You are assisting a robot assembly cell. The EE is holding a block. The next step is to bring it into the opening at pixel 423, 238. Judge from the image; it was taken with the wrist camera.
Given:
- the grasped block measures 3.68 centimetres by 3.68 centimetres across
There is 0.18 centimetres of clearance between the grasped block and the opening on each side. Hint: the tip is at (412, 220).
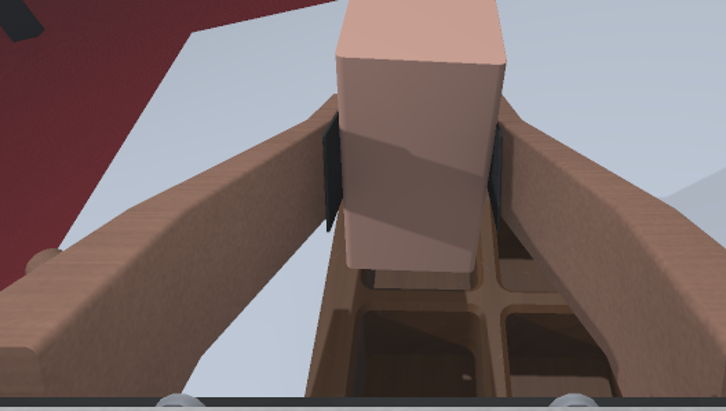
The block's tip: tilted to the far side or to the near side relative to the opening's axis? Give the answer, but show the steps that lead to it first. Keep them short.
If it were straight, the block would be seen about 39° from end-on
It's seen about 40° from end-on
Its back end leans 40 - 39 = 1° to the far side, so its tip points to the near side
So: Near side

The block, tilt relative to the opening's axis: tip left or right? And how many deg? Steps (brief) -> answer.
Tip at (412, 220)
50 mm back along its center line: (419, 91)
If it were straight, that would be at (412, 94)
The difference has a component of 7.0 px right
At about 3.86 px/mm, that's 7.0 / 3.86 = 1.8 mm
Its back end leans asin(1.8 / 50) = 2° that way, so its tip points left
So: 2° left

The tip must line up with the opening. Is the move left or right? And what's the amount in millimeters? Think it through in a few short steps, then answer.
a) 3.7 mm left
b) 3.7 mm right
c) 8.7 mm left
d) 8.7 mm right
Tip at (412, 220), opening at (423, 238)
Gap along the axis ≈ 38.0 mm
Pushed straight in, it lands at (412, 290)
Its miss has a component of 10.1 px left
Scale that way ≈ 2.72 px/mm
Offset = 10.1 / 2.72 = 3.7 mm
So: b

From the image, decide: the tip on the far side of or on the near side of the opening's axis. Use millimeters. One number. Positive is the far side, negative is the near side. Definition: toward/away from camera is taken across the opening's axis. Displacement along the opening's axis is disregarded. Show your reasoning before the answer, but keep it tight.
Tip at (412, 220), opening at (423, 238)
Gap along the axis ≈ 38.0 mm
Pushed straight in, it lands at (412, 290)
Its miss has a component of 51.4 px to the near side
Scale that way ≈ 2.35 px/mm
Offset = 51.4 / 2.35 = 21.9 mm
So: -21.9
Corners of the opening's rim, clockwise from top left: (375, 196), (473, 198), (478, 286), (364, 284)
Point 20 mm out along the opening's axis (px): (423, 203)
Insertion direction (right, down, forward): [-0.02, 0.80, 0.60]
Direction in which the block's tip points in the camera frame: [-0.06, 0.81, 0.58]
